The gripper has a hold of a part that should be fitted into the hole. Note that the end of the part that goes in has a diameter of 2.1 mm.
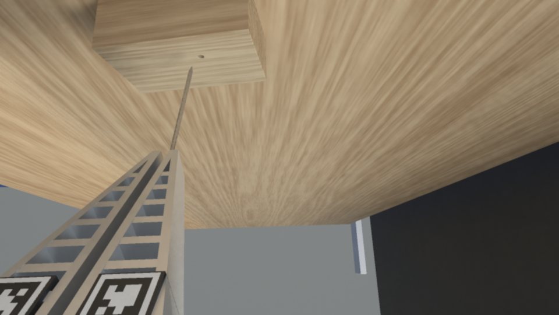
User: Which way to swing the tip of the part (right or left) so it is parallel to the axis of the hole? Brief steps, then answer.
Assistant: Tip at [192, 66]
30 mm back along its center line: [179, 119]
If it were straight, that would be at [189, 121]
The difference has a component of 10.4 px left
At about 2.17 px/mm, that's 10.4 / 2.17 = 4.8 mm
Its tail end leans asin(4.8 / 30) = 9° that way, so its tip points right
So: Left

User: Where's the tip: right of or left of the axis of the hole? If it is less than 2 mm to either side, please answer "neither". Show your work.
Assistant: Tip at [192, 66], hole at [200, 56]
Gap along the axis ≈ 8.3 mm
Pushed straight in, it lands at [192, 52]
Its miss has a component of 8.6 px left
Scale that way ≈ 1.99 px/mm
Offset = 8.6 / 1.99 = 4.3 mm
So: Left

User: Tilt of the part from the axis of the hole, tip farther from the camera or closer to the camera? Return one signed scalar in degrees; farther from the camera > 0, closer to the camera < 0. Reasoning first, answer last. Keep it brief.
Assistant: If it were straight, the part would be seen about 59° from end-on
It's seen about 58° from end-on
Its tail end leans 59 - 58 = 1° closer to the camera, so its tip points farther from the camera
So: 1

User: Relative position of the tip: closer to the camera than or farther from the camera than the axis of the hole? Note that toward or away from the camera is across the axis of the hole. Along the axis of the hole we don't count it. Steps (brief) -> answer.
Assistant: Tip at [192, 66], hole at [200, 56]
Gap along the axis ≈ 8.3 mm
Pushed straight in, it lands at [192, 52]
Its miss has a component of 3.9 px closer to the camera
Scale that way ≈ 1.09 px/mm
Offset = 3.9 / 1.09 = 3.6 mm
So: Closer

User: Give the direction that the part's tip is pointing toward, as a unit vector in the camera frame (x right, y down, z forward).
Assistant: [0.11, -0.93, 0.35]
